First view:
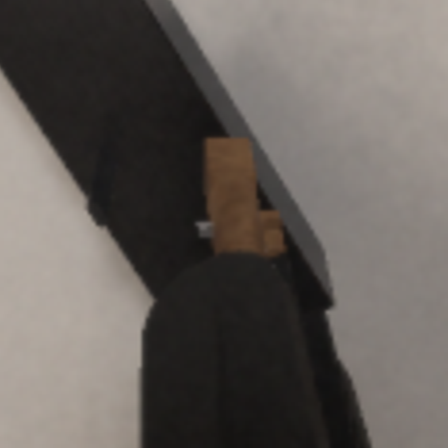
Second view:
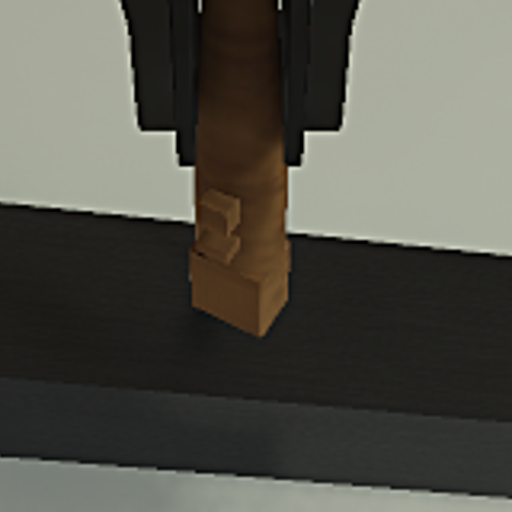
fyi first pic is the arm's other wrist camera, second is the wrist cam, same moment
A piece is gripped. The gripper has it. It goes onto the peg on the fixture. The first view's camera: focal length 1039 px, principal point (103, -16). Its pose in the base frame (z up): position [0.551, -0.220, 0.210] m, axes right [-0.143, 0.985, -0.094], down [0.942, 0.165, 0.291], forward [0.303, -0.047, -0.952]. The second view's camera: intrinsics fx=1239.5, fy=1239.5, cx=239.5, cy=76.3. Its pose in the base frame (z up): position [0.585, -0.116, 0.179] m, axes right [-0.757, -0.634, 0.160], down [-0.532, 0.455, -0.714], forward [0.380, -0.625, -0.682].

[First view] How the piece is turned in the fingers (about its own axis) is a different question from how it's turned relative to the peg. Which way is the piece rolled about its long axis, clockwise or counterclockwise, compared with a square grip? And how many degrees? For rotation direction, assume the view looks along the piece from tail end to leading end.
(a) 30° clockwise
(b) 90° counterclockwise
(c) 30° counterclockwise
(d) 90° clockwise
a

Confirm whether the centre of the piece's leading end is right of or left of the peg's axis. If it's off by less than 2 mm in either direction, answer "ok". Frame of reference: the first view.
right

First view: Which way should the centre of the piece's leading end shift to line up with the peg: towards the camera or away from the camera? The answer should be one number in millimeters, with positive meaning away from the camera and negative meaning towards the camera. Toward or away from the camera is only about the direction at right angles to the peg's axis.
14.7

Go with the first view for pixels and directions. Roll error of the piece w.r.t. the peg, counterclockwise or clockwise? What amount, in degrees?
30° clockwise

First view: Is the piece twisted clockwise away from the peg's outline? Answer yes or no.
Yes

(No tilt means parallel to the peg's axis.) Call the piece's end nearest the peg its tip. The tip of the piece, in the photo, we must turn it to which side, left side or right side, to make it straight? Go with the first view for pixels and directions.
right

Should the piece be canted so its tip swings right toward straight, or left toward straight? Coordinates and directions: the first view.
Right

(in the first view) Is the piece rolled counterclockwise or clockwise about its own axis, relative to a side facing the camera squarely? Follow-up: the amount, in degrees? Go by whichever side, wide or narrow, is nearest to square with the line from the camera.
8° clockwise

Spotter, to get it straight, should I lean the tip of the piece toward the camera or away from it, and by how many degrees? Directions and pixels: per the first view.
Away from the camera, 8°

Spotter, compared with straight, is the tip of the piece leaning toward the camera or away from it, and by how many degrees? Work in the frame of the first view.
Toward the camera, 8°

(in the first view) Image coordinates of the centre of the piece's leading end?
(226, 162)

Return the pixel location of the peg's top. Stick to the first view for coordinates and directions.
(96, 214)

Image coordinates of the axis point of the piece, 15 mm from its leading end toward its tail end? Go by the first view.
(235, 217)

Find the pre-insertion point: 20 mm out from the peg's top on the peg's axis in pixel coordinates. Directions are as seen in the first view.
(84, 277)

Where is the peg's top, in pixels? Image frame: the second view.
(238, 171)

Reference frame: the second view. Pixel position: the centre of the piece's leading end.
(240, 302)

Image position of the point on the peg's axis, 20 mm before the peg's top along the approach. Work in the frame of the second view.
(262, 72)

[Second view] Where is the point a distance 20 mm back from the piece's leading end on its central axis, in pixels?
(240, 198)

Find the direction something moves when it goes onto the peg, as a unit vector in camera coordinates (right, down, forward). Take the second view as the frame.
[-0.16, 0.71, 0.68]

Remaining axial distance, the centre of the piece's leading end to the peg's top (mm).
3.9 mm

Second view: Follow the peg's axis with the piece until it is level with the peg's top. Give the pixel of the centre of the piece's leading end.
(235, 319)

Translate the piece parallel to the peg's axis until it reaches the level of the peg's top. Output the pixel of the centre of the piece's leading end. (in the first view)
(226, 151)

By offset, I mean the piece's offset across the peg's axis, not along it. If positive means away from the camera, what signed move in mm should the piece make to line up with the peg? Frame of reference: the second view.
+25.7 mm

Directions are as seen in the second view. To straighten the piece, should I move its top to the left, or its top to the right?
Top to the right
